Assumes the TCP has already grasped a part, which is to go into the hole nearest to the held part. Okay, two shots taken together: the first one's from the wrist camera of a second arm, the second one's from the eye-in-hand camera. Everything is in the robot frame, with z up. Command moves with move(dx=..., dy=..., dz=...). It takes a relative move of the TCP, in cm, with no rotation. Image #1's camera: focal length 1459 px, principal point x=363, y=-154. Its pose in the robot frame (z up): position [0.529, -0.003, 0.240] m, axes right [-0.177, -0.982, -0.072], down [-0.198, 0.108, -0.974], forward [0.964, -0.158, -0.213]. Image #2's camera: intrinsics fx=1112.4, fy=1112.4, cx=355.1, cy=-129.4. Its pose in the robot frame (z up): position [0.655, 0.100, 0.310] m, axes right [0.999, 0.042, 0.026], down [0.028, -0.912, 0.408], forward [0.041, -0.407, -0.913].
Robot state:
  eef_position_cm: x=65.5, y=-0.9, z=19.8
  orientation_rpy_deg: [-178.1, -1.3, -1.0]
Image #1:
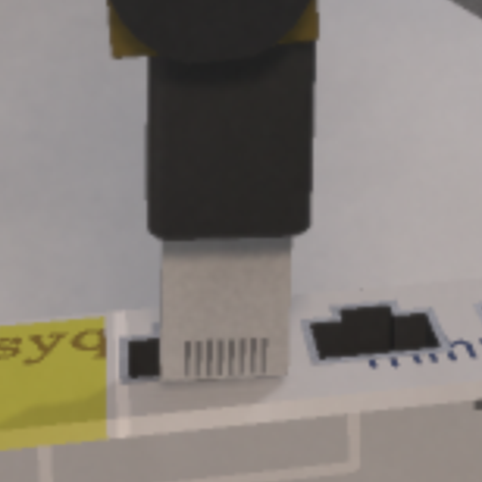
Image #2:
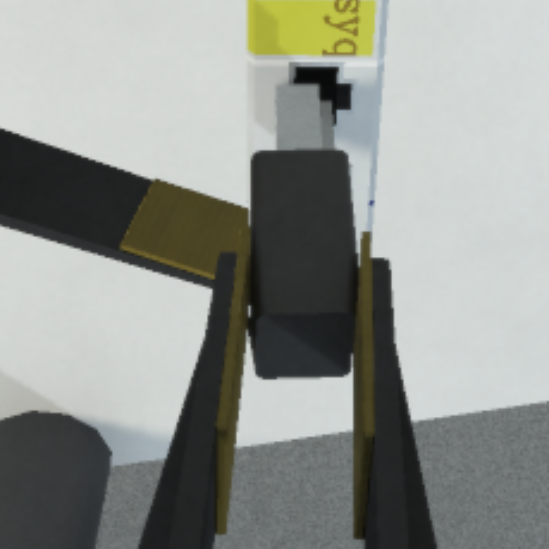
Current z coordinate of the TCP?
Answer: 19.8

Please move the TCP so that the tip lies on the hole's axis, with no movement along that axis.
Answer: move(dx=0.3, dy=0.3, dz=0.0)
